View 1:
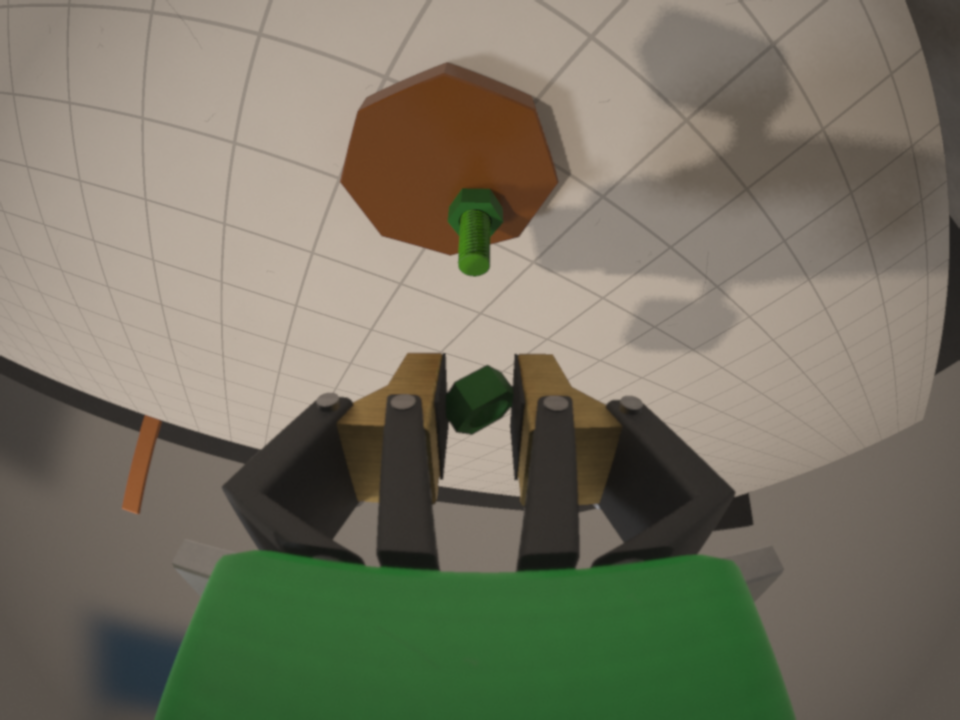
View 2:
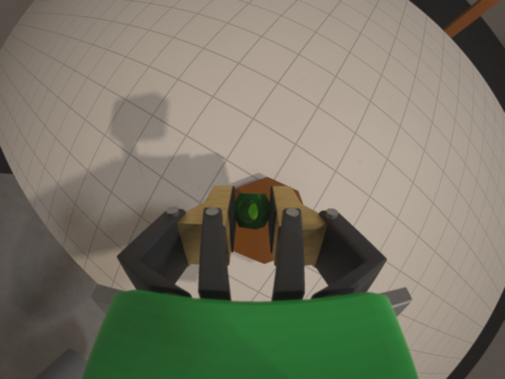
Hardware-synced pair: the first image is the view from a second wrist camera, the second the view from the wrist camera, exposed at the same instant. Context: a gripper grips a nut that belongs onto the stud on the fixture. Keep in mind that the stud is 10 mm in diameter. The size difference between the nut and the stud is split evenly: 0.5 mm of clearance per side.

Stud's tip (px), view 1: [474, 266]
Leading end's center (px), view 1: [470, 387]
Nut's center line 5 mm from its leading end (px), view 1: [481, 403]
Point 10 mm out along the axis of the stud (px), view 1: [473, 292]
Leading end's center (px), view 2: [257, 209]
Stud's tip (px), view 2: [255, 211]
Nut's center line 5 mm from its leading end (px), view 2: [251, 210]
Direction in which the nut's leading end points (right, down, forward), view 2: [0.53, 0.01, 0.85]
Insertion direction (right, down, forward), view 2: [0.00, 0.00, 1.00]
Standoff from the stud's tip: 37 mm
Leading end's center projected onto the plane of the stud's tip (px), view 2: [255, 204]
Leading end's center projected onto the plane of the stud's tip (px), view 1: [473, 277]

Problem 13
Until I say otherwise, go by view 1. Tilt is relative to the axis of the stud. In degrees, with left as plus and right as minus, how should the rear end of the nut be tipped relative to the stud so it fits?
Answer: +32°

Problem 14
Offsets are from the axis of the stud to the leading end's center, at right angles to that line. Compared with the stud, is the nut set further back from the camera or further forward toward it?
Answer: Further back

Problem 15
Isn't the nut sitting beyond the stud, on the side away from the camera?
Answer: Yes

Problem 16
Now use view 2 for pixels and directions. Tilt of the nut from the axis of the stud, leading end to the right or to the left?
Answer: Right

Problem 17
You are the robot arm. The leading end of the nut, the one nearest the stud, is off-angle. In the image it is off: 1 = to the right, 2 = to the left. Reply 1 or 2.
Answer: 1

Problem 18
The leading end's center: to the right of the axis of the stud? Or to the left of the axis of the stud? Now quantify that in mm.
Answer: 0 mm
